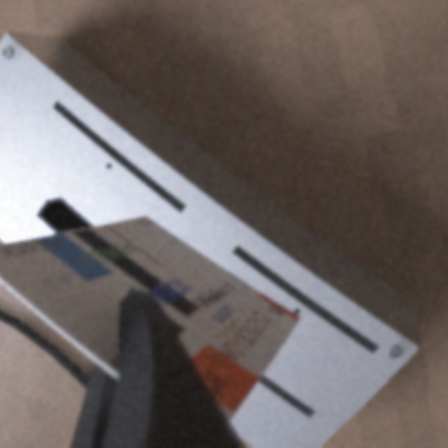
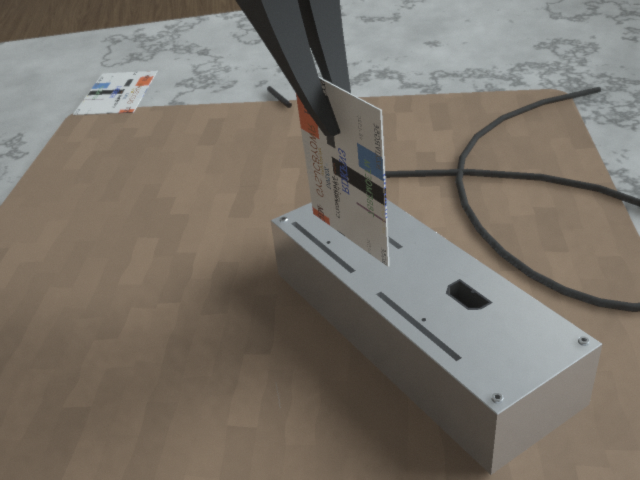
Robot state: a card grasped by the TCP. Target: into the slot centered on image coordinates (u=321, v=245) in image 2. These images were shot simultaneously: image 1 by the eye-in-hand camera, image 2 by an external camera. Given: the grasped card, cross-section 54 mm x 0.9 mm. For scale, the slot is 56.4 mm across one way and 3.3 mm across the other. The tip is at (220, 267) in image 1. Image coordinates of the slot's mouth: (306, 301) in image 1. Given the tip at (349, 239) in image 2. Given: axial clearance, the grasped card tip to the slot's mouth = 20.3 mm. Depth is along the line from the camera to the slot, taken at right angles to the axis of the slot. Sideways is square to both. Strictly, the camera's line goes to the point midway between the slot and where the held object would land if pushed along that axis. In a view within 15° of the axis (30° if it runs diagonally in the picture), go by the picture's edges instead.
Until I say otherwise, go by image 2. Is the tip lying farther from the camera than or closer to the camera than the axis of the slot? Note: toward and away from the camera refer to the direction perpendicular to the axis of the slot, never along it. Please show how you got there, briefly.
Image 2: tip at (349, 239), slot at (321, 245)
Image 1: tip at (220, 267), slot at (306, 301)
Let g be the gap along the axis, d the offset away from image 2's camera, and s the offset to the right in image 2
s ≈ 14.4 mm
In image 2 it looks 2.0 mm out along the axis: 0.8 g + 0.6 d - 0.01 s = 2.0
In image 1 it looks -25.9 mm across the axis (right is positive): 0.63 d - 0.78 s = -25.9
Solving: g = 20.1 mm, d = -23.3 mm
Final answer: Closer
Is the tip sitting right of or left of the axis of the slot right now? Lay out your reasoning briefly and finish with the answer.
Tip at (349, 239), slot at (321, 245)
Gap along the axis ≈ 20.3 mm
Pushed straight in, it lands at (351, 271)
Its miss has a component of 28.0 px right
Scale that way ≈ 1.94 px/mm
Offset = 28.0 / 1.94 = 14.4 mm
Final answer: Right
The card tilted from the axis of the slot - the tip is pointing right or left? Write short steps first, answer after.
Tip at (349, 239)
50 mm back along its center line: (341, 156)
If it were straight, that would be at (343, 148)
The difference has a component of 3.1 px left
At about 2.27 px/mm, that's 3.1 / 2.27 = 1.4 mm
Its back end leans asin(1.4 / 50) = 2° that way, so its tip points right
Final answer: Right
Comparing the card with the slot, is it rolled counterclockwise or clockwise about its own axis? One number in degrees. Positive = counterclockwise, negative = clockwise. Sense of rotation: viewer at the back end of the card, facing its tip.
6
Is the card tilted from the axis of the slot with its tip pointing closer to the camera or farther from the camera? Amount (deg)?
Farther, 7 degrees
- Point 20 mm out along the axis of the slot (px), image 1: (296, 324)
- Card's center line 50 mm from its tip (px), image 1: (157, 304)
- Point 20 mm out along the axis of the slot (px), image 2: (318, 214)
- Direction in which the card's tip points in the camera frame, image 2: [0.10, 0.72, 0.69]
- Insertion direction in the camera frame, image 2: [0.08, 0.80, 0.60]
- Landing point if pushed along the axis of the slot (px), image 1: (237, 249)
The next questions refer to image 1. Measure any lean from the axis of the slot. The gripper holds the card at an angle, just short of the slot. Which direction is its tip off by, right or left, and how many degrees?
Right, 4 degrees
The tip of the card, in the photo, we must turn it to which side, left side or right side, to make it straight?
left
